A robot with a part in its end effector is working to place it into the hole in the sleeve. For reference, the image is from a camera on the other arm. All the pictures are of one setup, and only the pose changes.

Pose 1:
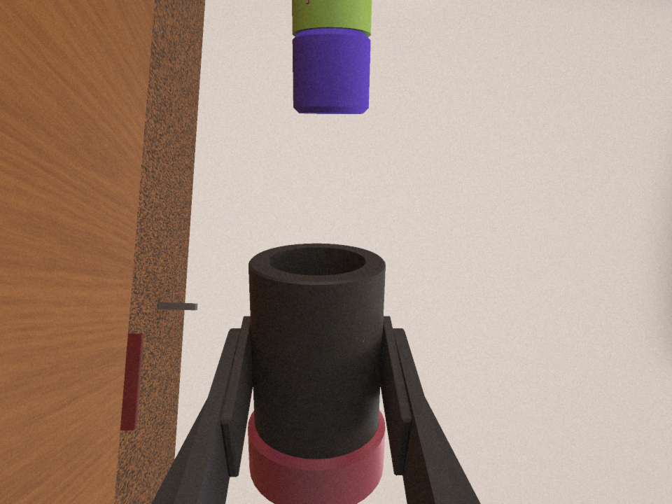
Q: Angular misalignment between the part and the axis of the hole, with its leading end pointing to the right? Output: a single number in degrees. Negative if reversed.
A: 0
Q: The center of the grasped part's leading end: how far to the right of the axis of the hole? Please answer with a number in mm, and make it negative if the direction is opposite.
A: 2
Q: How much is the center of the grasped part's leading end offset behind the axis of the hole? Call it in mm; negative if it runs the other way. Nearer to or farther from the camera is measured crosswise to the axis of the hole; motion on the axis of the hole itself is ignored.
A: 0
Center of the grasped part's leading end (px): (330, 113)

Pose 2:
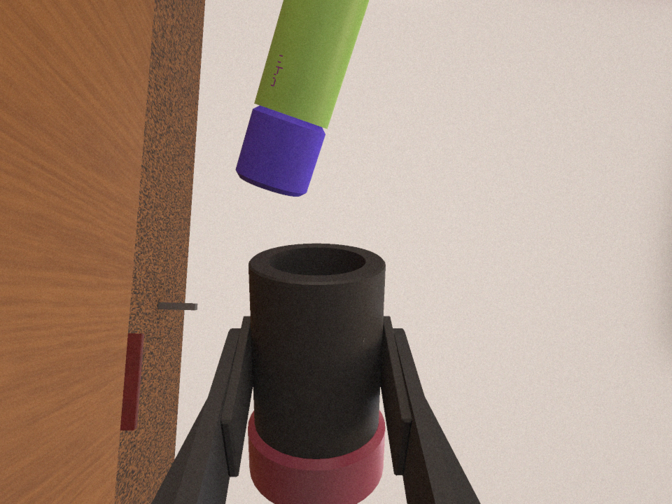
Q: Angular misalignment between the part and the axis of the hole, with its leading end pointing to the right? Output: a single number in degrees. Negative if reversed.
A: -18
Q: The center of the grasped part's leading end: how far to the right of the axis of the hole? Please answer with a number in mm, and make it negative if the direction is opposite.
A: -9
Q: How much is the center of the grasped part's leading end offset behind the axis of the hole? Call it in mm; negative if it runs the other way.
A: -1
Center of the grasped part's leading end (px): (270, 185)

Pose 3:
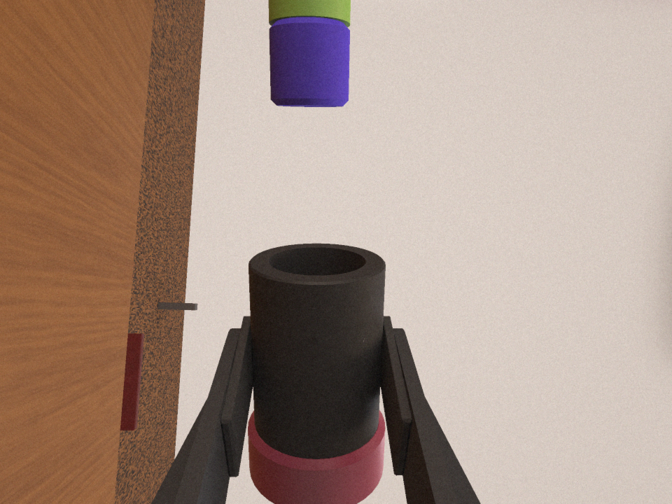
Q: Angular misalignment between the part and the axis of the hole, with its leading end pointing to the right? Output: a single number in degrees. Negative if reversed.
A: 0
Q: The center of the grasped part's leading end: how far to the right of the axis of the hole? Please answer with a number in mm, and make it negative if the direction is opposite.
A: -1
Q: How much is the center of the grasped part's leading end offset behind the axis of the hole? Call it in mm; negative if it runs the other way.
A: -2
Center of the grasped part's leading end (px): (309, 106)

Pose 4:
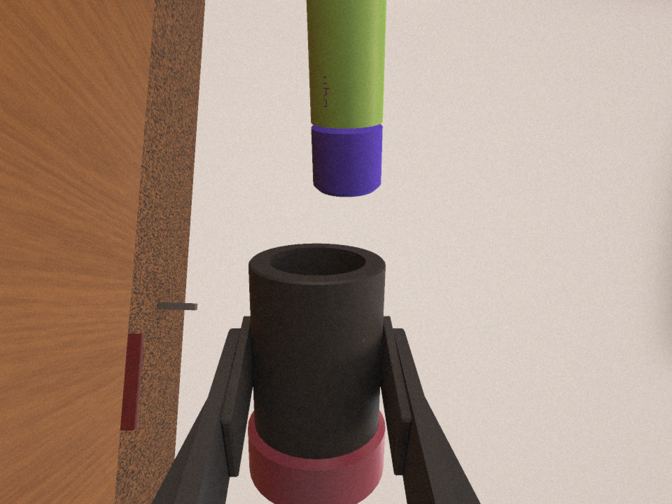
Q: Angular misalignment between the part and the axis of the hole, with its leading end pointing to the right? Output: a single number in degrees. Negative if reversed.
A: 2
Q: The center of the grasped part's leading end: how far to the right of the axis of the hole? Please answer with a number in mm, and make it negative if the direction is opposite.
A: 6
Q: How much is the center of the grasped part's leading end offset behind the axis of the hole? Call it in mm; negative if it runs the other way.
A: 7
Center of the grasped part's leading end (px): (347, 187)

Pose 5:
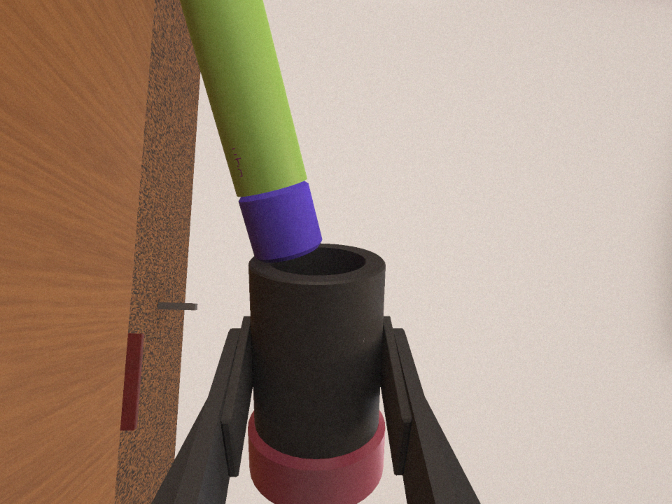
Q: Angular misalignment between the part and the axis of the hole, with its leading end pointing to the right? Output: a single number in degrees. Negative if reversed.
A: 14
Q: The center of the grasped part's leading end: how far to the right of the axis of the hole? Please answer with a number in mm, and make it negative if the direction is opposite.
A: -6
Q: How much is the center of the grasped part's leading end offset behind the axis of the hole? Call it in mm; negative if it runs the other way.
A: 0
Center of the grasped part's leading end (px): (289, 252)

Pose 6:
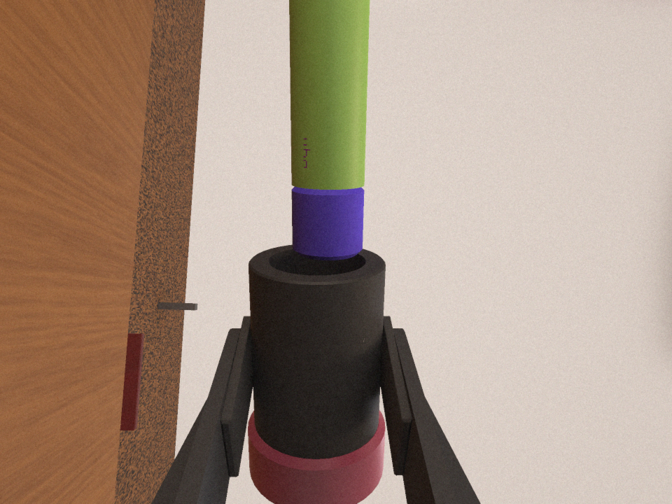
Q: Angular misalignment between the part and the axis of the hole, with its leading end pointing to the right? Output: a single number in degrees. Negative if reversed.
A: 0
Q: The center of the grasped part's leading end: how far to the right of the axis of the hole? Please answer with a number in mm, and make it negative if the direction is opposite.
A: 2
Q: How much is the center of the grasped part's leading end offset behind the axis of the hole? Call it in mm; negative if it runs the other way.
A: 0
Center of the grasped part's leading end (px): (327, 251)

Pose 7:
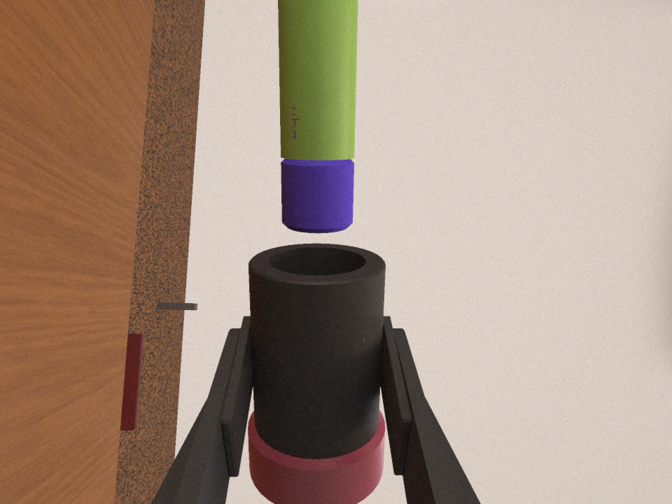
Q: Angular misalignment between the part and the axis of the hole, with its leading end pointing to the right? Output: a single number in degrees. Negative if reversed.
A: 0
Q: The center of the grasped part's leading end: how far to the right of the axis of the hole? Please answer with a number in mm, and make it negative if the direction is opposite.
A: 0
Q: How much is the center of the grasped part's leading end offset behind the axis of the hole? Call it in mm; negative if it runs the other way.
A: 0
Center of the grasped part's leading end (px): (317, 226)

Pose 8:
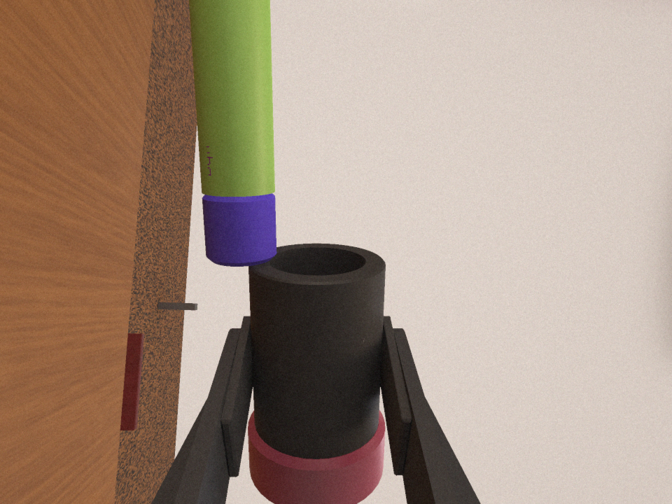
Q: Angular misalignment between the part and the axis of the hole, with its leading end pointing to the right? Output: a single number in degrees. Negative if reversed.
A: 0
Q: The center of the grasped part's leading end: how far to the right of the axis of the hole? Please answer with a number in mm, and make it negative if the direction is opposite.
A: -15
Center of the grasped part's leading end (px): (242, 258)
